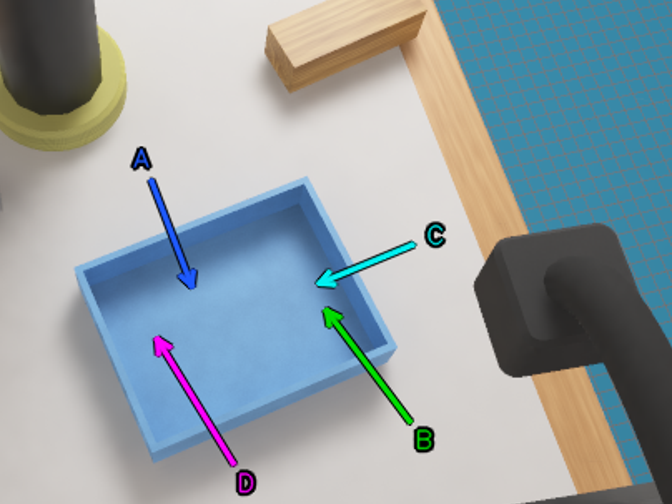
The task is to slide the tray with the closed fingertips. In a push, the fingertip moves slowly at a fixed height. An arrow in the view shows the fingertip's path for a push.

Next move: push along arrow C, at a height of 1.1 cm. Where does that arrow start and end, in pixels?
From [412, 244] to [319, 283]

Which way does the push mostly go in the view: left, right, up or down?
left

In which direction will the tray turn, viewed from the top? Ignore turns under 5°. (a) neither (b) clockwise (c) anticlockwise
a
